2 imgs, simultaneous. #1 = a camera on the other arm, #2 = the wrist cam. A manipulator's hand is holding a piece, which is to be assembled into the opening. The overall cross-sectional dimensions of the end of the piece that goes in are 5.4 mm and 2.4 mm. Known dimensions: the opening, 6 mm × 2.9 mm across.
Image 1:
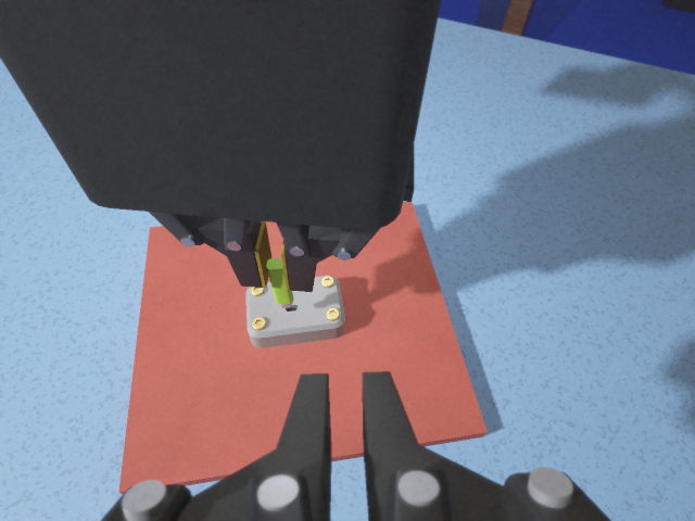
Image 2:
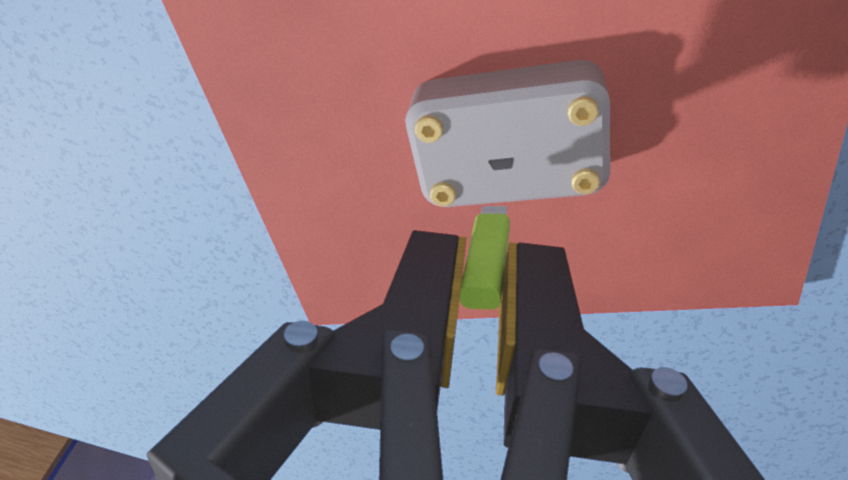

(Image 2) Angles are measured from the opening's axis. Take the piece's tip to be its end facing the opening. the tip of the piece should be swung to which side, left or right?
left
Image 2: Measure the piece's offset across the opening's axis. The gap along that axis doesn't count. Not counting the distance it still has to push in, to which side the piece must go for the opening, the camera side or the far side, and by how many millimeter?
To the camera side, 5 mm.
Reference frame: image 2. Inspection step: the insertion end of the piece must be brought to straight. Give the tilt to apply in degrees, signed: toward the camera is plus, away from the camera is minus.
3°
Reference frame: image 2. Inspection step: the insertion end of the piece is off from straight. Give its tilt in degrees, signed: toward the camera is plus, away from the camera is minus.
-3°
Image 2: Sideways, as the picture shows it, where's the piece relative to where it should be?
Too far left
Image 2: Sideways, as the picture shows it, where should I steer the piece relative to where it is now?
Further right
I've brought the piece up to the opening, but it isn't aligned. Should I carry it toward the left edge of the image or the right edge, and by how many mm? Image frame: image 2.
The right edge, 1 mm
